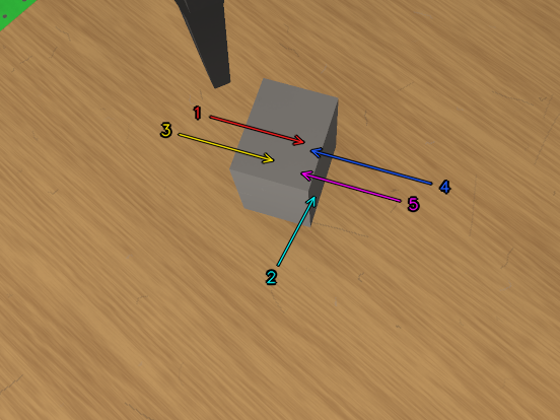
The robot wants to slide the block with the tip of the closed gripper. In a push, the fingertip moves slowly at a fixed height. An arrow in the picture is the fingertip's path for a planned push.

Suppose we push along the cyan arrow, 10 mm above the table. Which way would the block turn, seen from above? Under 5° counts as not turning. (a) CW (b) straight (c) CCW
c
